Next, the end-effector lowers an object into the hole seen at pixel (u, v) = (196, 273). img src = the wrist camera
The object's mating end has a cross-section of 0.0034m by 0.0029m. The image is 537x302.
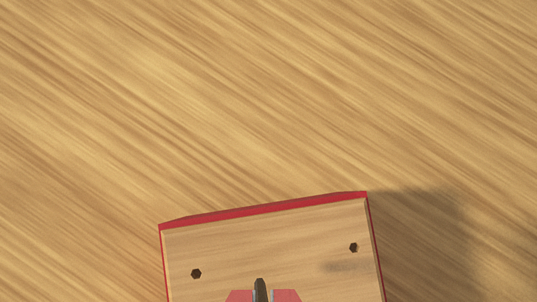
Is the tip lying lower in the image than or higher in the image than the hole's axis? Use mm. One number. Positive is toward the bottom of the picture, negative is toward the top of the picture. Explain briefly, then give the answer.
Tip at (259, 282), hole at (196, 273)
Gap along the axis ≈ 20.2 mm
Pushed straight in, it lands at (260, 269)
Its miss has a component of 4.1 px toward the top of the picture
Scale that way ≈ 2.87 px/mm
Offset = 4.1 / 2.87 = 1.4 mm
Final answer: -1.4
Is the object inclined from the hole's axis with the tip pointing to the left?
Yes
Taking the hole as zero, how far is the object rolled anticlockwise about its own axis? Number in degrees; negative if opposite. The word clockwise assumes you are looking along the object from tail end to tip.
-8
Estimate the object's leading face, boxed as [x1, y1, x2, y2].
[254, 277, 264, 288]
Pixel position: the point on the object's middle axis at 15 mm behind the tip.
(260, 294)
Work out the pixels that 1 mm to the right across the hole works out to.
2.8
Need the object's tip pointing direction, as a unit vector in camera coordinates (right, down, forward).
[-0.04, 0.15, 0.99]
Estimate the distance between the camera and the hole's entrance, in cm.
14.3 cm
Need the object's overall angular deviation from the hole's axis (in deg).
2
